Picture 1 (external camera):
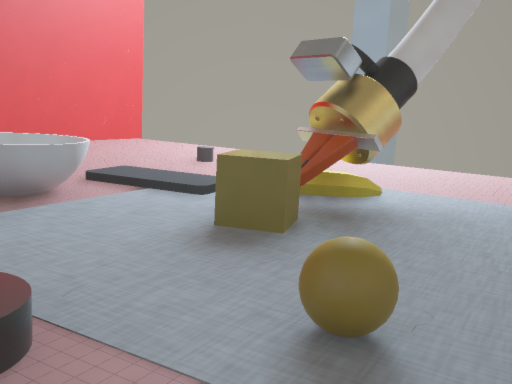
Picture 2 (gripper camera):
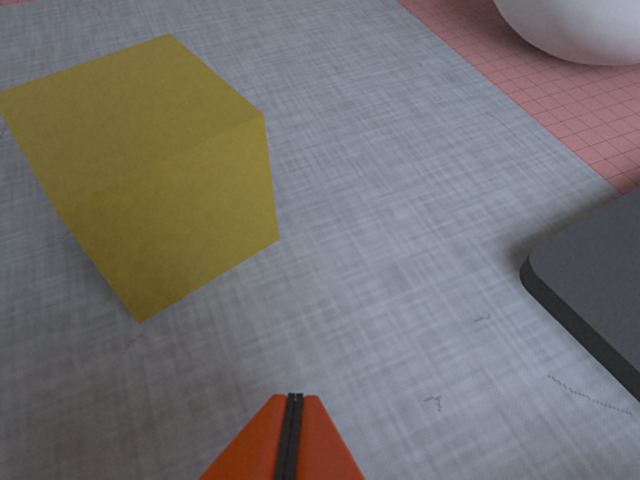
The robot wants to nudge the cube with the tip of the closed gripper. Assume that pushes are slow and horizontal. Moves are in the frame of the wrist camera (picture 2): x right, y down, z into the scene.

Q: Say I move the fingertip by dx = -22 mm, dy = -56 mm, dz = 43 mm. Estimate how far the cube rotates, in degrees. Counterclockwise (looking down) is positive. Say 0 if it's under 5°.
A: 22

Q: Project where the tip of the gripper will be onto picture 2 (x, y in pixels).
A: (234, 193)

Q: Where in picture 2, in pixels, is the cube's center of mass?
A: (154, 177)

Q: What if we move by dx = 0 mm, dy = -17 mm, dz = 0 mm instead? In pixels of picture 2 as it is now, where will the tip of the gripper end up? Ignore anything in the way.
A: (295, 338)
